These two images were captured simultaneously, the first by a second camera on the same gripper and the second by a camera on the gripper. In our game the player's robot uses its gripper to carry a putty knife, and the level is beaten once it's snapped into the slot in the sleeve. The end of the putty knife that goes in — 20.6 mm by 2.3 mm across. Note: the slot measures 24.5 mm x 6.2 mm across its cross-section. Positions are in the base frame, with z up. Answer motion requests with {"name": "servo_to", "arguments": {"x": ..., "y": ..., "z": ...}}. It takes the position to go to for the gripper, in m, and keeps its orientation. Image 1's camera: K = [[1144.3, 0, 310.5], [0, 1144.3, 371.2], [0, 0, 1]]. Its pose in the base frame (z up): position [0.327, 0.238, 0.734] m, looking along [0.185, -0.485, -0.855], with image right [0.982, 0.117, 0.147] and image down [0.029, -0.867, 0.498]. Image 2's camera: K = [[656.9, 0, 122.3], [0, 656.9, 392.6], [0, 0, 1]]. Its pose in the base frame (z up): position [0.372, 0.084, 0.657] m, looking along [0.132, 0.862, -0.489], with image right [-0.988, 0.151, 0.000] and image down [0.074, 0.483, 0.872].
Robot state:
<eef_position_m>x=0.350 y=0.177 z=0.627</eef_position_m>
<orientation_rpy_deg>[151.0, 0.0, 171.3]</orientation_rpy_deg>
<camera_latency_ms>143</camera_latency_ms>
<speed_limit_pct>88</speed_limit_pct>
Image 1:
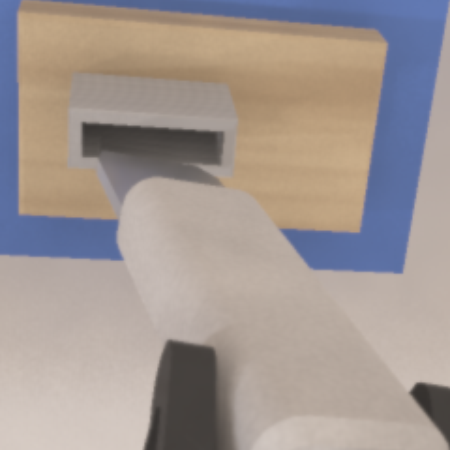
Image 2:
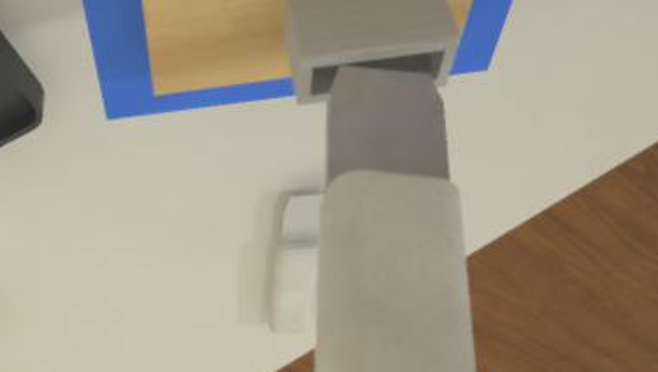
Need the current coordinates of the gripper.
x=0.350 y=0.177 z=0.627
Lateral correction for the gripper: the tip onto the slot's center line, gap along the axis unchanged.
{"name": "servo_to", "arguments": {"x": 0.351, "y": 0.179, "z": 0.627}}
